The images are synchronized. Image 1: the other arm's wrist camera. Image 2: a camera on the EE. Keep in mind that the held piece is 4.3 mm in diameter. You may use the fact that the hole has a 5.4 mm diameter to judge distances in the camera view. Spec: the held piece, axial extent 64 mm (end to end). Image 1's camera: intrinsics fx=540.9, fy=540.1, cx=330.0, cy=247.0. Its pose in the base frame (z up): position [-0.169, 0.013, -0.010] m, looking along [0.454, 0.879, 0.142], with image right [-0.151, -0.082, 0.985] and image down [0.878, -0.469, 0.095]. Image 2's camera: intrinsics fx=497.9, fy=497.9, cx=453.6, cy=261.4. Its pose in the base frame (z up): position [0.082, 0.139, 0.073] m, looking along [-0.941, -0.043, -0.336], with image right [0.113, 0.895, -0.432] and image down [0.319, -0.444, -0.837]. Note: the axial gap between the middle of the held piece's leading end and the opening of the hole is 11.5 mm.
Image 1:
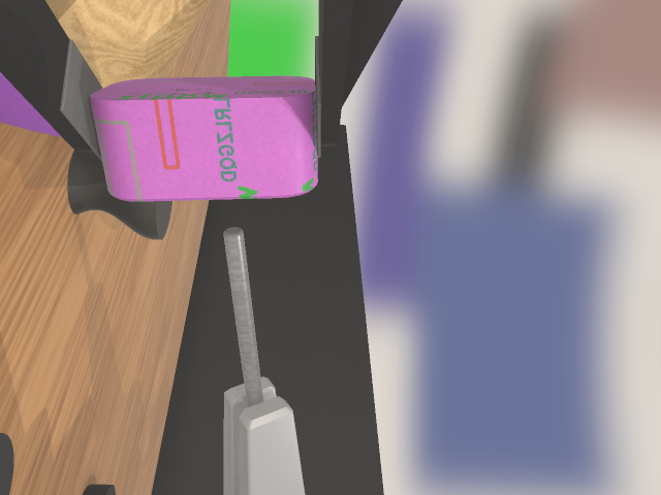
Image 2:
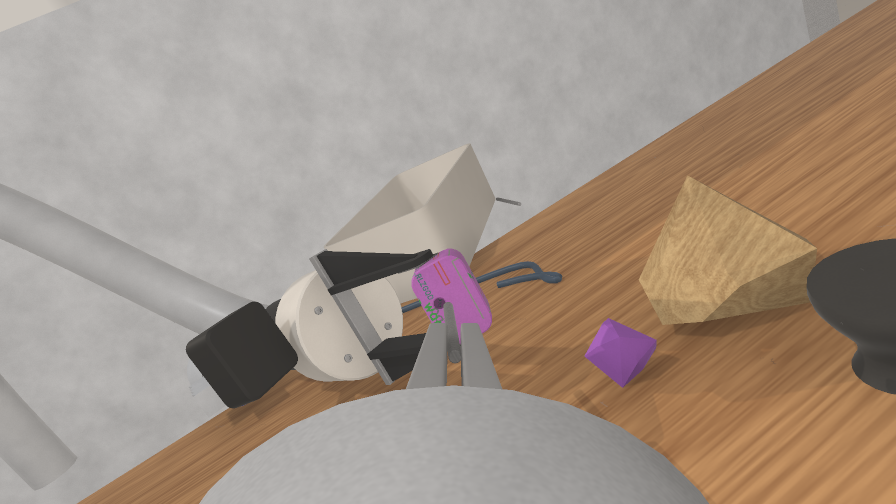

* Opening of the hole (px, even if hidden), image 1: (225,187)
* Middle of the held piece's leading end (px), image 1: (233,230)
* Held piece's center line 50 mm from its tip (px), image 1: (255,401)
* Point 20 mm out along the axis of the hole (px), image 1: (233,275)
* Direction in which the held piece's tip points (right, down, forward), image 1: [-0.03, -0.87, -0.48]
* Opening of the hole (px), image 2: (439,303)
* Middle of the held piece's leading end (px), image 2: (448,306)
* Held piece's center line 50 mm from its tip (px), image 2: (453,342)
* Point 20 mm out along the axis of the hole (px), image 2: (438,317)
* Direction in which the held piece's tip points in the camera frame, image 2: [-0.05, -0.16, 0.99]
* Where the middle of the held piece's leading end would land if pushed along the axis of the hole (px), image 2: (448,299)
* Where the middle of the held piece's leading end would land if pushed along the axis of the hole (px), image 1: (228,179)

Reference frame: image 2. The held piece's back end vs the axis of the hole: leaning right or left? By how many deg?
Right, 2°

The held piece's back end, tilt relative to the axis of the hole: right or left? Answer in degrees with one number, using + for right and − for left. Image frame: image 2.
2

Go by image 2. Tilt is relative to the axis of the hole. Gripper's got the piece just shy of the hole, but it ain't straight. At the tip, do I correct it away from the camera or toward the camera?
Toward

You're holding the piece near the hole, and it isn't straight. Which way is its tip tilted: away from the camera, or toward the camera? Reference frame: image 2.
away

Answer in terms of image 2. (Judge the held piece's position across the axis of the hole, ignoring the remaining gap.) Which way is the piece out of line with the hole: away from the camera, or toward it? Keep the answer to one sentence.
It is out of line toward the camera.

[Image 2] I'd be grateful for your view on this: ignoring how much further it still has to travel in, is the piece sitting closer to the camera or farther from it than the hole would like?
closer

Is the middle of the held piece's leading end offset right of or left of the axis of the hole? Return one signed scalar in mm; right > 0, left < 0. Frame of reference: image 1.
0.8

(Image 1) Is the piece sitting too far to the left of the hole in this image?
No
